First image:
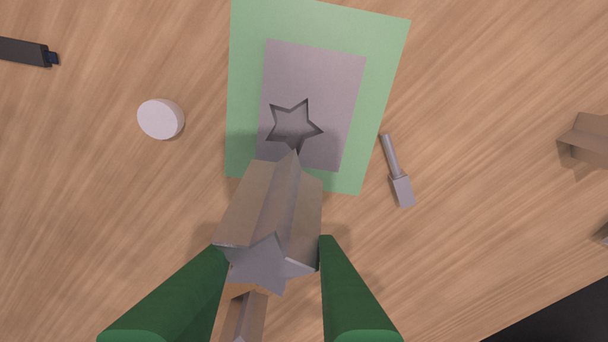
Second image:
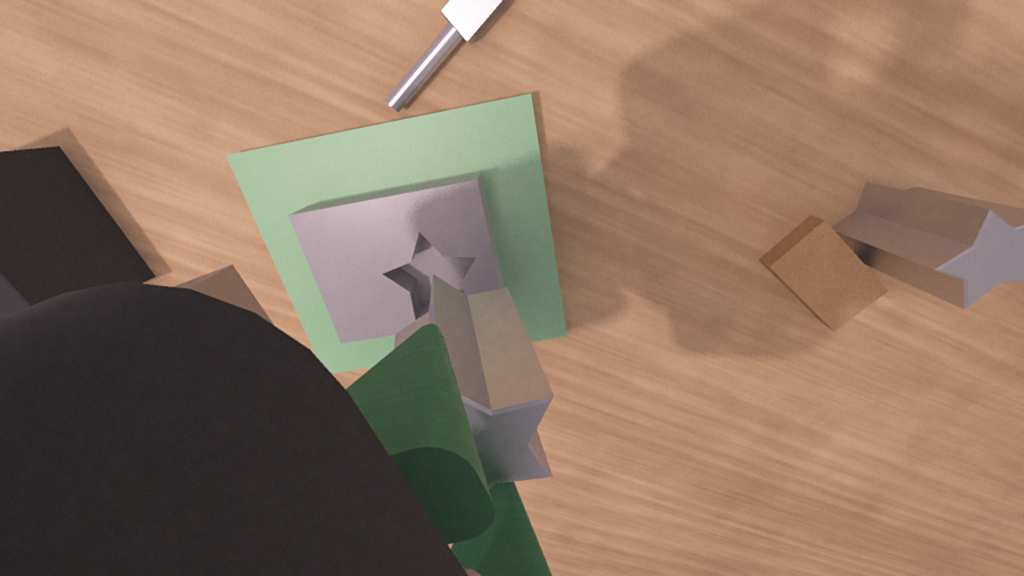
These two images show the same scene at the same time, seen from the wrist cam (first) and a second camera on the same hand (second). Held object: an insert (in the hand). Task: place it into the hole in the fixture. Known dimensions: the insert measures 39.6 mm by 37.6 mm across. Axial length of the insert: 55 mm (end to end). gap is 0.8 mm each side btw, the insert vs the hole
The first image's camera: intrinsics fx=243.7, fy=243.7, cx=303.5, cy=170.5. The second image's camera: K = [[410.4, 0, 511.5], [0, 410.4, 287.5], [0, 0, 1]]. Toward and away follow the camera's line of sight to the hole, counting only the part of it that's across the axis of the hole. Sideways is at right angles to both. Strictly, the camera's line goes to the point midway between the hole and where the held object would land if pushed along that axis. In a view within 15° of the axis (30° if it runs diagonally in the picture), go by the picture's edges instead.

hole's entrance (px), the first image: (292, 127)
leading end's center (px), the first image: (285, 178)
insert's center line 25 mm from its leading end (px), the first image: (276, 210)
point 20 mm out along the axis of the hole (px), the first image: (291, 134)
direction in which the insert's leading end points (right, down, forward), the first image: [0.09, -0.56, 0.82]
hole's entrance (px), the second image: (432, 280)
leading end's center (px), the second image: (459, 324)
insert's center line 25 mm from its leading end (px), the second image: (466, 369)
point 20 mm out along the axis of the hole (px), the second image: (424, 299)
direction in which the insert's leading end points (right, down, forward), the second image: [-0.19, -0.42, 0.89]
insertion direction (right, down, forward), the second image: [0.00, -0.41, 0.91]
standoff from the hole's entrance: 46.2 mm
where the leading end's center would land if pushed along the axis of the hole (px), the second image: (471, 272)
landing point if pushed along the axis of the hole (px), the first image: (289, 150)
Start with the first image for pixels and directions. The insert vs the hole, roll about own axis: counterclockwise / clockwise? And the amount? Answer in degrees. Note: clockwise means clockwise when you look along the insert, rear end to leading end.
10° counterclockwise
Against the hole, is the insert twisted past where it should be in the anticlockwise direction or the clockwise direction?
anticlockwise
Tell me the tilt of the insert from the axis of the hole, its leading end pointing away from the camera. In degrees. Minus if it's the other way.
-11
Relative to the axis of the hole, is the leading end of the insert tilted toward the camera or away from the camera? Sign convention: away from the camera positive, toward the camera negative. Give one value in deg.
-11
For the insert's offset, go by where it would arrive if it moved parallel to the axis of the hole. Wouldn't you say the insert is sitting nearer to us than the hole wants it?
No
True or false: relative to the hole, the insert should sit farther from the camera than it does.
False
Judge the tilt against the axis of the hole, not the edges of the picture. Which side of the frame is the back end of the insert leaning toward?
Left
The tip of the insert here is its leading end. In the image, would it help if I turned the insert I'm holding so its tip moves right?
No
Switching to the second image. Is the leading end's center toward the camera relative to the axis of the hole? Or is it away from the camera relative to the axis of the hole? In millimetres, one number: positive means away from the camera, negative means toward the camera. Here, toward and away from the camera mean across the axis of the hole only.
-9.3
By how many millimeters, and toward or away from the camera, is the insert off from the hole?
9.3 mm toward the camera.
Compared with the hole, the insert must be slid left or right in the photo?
Left
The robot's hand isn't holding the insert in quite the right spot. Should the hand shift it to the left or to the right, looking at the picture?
It should shift it to the left.
